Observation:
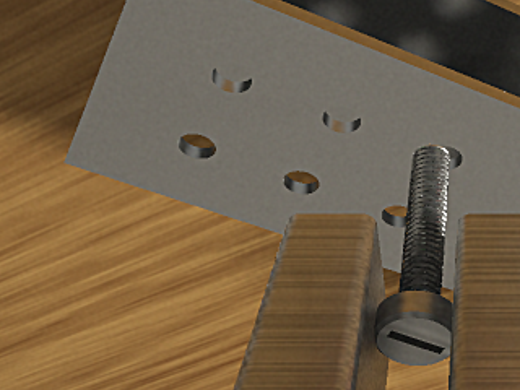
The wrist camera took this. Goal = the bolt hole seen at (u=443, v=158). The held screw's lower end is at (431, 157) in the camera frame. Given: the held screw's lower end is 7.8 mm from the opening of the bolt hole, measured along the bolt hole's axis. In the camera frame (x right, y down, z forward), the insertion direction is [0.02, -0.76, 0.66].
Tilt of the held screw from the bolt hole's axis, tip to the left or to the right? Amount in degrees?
0.8° left

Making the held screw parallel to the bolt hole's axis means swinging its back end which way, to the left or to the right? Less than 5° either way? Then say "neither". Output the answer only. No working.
neither

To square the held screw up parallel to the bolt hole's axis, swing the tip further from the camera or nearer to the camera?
Nearer

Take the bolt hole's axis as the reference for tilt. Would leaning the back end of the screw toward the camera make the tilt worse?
Yes

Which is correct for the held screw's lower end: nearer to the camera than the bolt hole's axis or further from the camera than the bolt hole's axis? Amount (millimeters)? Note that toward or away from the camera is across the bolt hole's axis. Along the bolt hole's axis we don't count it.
9.0 mm nearer

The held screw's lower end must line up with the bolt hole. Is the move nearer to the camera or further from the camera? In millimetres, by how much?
9.0 mm further

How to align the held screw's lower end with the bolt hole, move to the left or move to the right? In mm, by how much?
1.3 mm right
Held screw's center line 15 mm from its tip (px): (422, 266)
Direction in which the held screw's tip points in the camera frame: [-0.01, -0.69, 0.73]
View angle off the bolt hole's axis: 49.1°
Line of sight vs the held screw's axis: 43.2°
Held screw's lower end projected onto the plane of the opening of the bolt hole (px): (437, 102)
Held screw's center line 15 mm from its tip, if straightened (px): (419, 276)
